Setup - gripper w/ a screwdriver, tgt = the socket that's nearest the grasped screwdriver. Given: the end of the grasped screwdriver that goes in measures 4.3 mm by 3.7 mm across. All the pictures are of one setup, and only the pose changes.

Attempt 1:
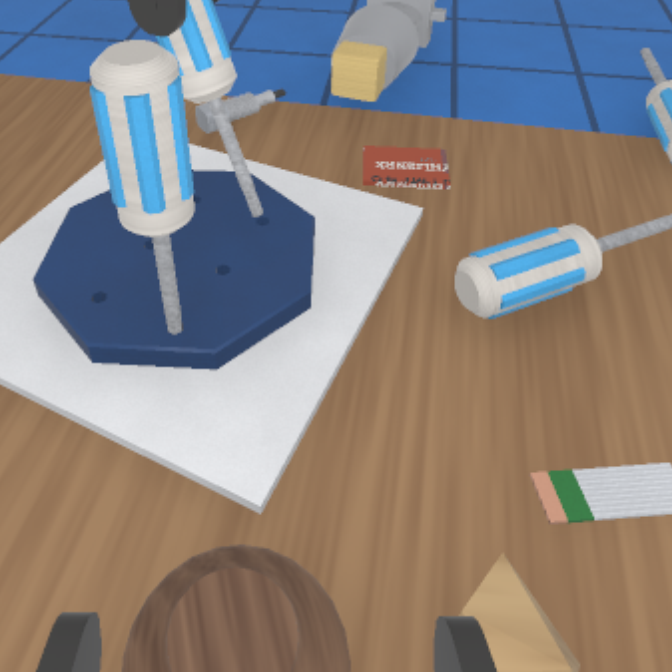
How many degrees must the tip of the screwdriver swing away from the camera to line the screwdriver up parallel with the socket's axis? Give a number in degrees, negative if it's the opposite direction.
12.1
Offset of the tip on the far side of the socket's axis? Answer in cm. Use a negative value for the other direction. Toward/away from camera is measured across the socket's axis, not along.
0.27
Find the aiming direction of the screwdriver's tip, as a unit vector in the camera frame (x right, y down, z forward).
[0.32, 0.85, 0.41]

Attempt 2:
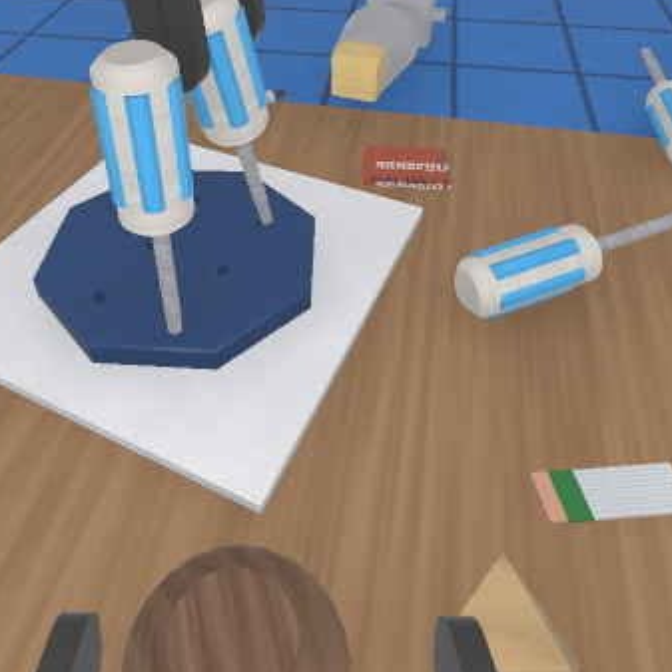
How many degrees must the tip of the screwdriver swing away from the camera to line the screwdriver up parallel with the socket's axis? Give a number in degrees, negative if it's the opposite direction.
-14.6
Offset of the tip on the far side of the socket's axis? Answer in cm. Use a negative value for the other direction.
-0.27
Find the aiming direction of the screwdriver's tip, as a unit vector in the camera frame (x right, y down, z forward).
[0.19, 0.60, 0.78]

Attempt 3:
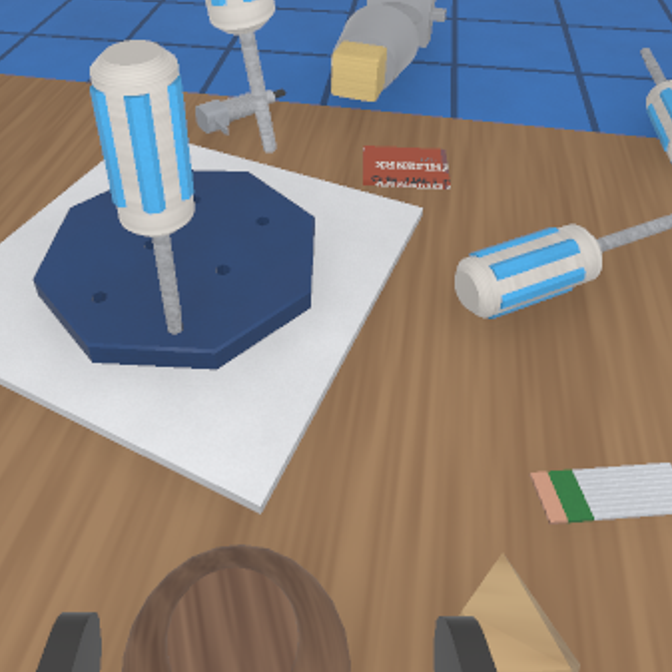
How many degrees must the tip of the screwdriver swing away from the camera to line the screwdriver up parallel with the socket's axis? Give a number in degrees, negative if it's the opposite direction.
-2.6
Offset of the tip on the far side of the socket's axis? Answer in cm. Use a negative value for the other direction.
0.65
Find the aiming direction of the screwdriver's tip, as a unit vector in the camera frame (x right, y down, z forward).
[0.17, 0.75, 0.64]

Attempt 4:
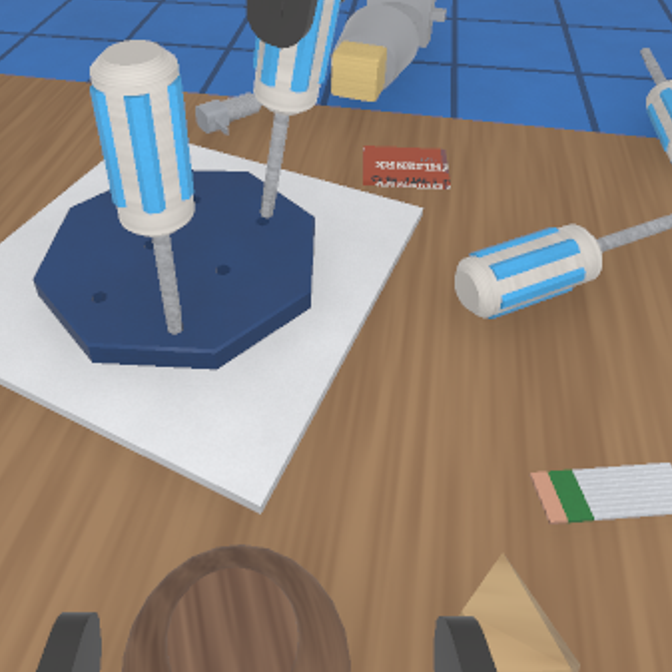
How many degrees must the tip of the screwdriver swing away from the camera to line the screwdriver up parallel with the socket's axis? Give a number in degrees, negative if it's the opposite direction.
-4.5
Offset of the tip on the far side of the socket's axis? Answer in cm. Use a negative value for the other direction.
-0.07
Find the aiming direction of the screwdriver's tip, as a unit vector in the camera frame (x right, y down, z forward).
[-0.11, 0.74, 0.66]

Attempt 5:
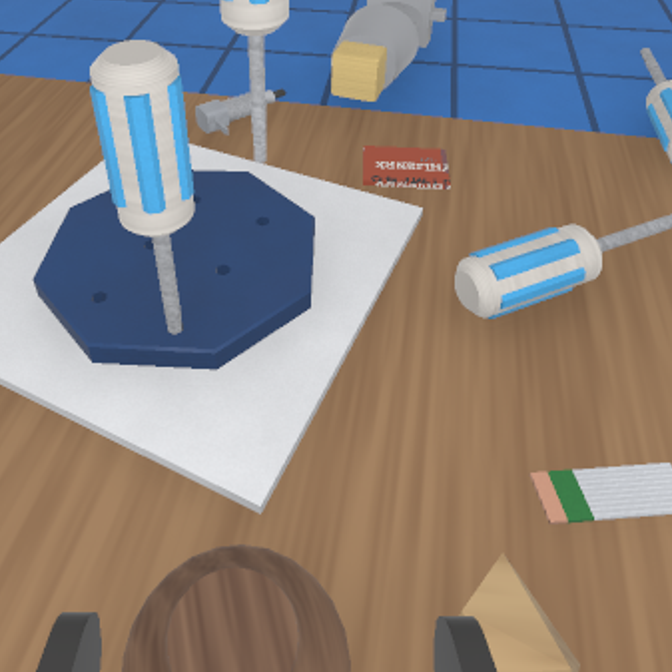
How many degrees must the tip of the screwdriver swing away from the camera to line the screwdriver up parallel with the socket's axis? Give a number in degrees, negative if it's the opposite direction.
0.0
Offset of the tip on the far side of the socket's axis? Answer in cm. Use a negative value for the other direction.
0.00
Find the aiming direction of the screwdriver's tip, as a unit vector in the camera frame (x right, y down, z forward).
[0.03, 0.79, 0.61]

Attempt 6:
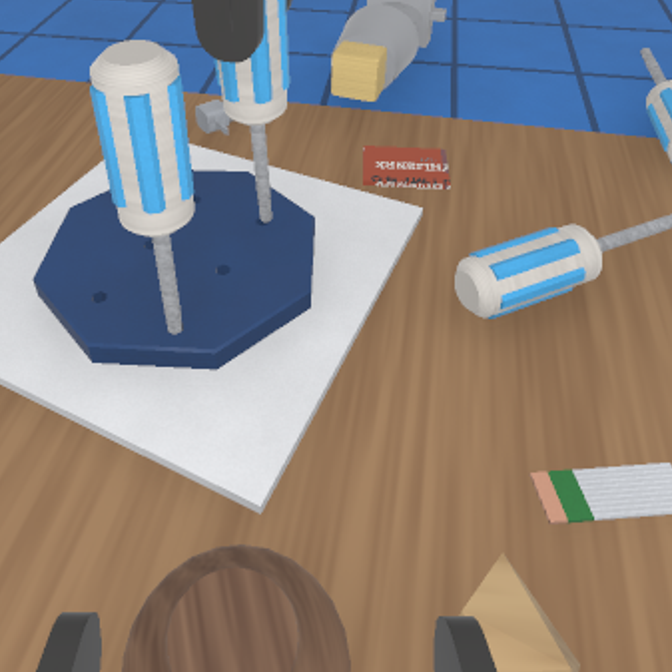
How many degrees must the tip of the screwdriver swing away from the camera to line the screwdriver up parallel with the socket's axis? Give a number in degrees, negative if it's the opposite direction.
-6.5
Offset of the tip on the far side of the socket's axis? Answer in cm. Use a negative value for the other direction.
0.09
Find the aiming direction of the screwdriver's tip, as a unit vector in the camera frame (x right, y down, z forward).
[0.07, 0.72, 0.69]

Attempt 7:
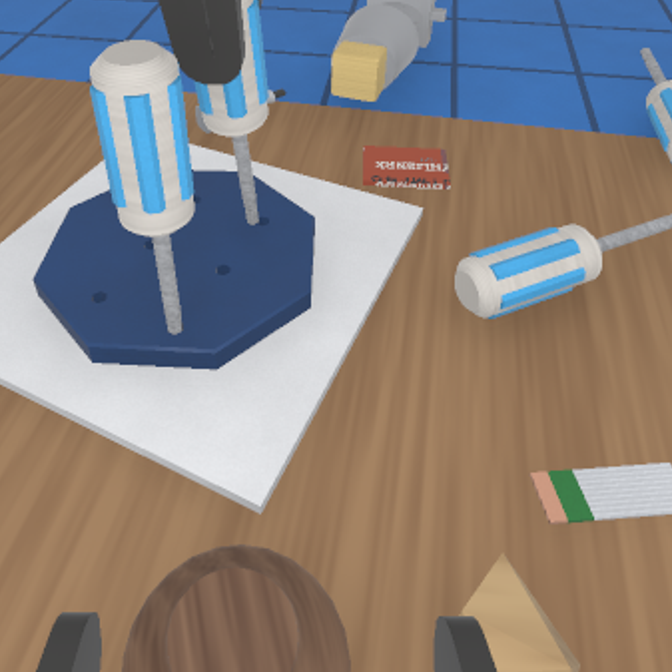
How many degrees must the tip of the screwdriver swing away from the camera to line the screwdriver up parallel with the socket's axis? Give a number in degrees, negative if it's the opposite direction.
-11.0
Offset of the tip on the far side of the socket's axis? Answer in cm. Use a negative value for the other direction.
-0.09
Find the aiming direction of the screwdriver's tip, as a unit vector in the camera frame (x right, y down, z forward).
[0.09, 0.66, 0.75]

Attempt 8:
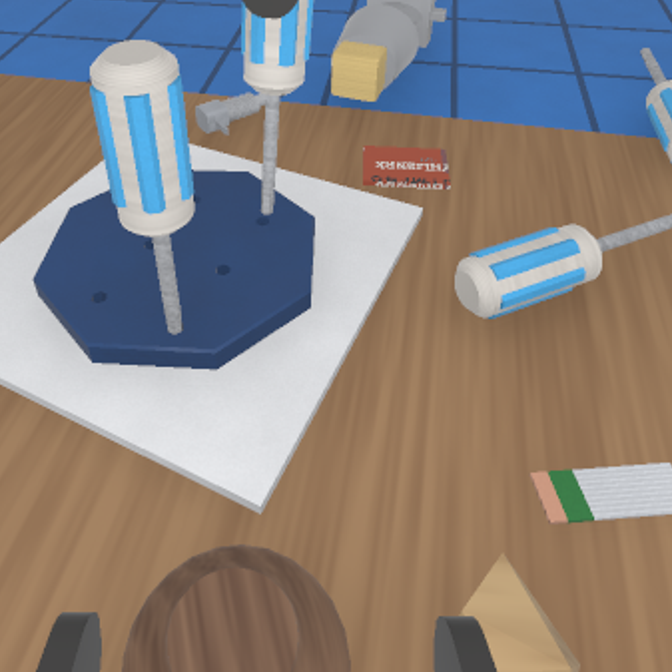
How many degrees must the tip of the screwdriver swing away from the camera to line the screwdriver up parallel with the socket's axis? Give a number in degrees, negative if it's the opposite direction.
7.7
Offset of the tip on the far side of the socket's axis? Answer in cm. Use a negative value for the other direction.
0.32
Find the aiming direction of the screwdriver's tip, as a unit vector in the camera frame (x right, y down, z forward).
[-0.04, 0.87, 0.50]
